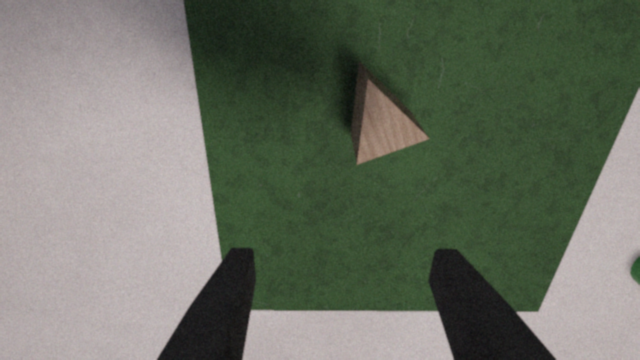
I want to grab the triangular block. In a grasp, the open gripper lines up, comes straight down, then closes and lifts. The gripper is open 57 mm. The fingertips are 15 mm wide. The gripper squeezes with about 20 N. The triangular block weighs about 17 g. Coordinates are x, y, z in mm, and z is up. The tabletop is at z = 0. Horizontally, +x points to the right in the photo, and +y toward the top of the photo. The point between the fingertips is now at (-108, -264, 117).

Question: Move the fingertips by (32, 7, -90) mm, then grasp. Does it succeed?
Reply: Yes

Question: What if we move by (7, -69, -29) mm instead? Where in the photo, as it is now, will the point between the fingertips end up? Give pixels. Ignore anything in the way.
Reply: (349, 331)

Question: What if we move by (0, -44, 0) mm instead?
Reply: (339, 352)
